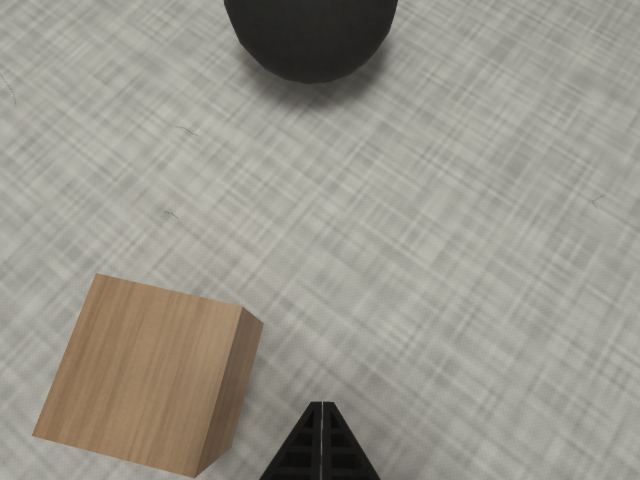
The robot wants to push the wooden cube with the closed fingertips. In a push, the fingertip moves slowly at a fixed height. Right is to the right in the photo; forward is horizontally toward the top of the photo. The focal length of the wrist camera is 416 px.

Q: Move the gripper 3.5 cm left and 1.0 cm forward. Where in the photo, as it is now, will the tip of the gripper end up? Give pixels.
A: (202, 374)

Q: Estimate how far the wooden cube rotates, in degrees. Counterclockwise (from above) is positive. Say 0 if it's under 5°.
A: 0

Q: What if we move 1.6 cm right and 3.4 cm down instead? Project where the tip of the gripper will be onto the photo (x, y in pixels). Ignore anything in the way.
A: (365, 401)

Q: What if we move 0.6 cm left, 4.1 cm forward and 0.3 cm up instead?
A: (304, 267)
